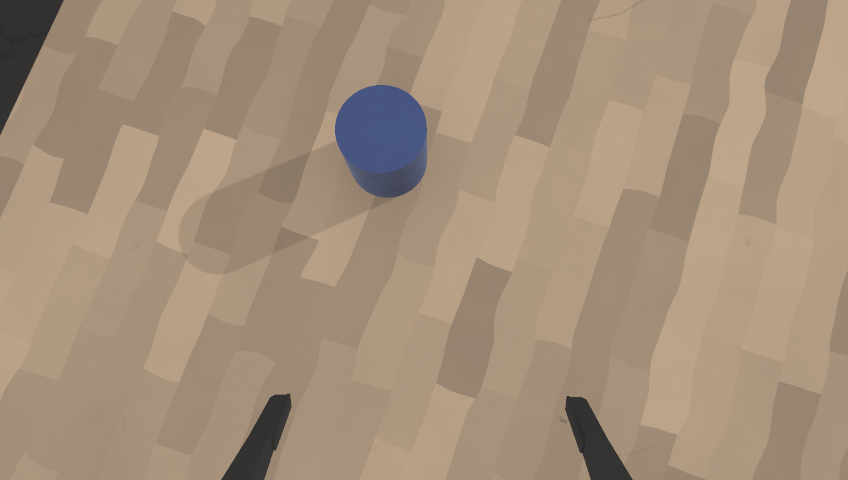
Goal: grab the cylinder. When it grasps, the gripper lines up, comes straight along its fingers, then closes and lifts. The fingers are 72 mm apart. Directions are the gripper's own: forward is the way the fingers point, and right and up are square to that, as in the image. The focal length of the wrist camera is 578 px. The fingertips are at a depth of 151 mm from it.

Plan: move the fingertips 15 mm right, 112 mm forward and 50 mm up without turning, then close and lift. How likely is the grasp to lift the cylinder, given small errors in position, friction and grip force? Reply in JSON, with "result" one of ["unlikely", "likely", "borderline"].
{"result": "unlikely"}

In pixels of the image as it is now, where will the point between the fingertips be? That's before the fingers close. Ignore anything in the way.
(466, 133)

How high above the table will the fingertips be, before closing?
18 mm
